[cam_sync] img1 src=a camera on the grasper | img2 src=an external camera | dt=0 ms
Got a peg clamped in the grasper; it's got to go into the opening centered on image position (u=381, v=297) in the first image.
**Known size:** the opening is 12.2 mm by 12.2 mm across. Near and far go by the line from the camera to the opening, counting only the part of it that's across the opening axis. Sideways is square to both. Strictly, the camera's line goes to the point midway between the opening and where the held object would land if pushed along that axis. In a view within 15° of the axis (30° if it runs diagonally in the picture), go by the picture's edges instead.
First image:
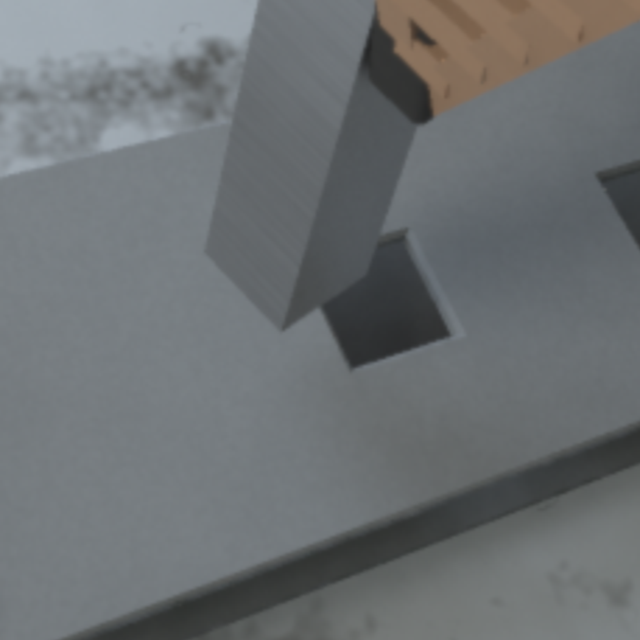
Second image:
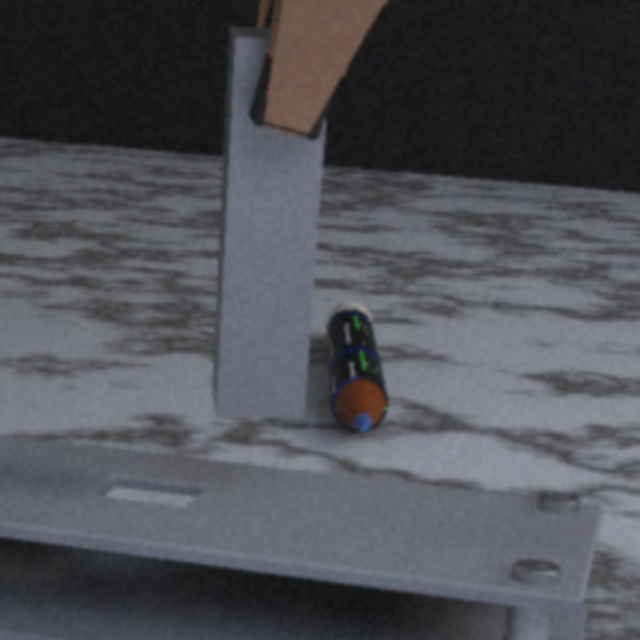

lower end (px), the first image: [285, 263]
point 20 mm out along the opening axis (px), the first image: [435, 192]
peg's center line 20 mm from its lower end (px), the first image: [325, 122]
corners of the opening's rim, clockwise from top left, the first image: [303, 262], [407, 232], [459, 332], [353, 366]
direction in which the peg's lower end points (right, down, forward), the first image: [-0.19, 0.66, 0.72]
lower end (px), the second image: [256, 404]
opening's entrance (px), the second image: [148, 489]
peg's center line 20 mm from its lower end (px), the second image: [266, 242]
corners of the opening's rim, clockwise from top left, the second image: [89, 493], [117, 473], [205, 484], [182, 505]
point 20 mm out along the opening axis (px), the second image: [159, 334]
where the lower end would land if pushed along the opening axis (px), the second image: [248, 502]
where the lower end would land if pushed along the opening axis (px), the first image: [259, 328]
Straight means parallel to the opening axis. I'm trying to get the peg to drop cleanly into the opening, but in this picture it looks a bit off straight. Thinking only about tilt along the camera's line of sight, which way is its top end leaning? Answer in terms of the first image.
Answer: Away from the camera
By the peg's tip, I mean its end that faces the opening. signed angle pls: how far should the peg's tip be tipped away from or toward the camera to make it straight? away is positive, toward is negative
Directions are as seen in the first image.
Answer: +4°
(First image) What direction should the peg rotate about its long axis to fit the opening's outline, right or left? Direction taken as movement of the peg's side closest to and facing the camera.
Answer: left
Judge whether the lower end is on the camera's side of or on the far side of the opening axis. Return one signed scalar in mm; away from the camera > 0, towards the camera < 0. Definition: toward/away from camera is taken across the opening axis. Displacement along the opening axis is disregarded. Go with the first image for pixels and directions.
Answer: -9.2
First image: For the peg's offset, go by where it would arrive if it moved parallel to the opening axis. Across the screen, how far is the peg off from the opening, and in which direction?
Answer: 9.8 mm to the left
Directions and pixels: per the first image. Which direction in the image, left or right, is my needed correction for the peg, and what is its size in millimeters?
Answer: Right, 9.8 mm
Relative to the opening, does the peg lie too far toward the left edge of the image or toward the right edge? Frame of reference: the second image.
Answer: It lies too far toward the right edge.
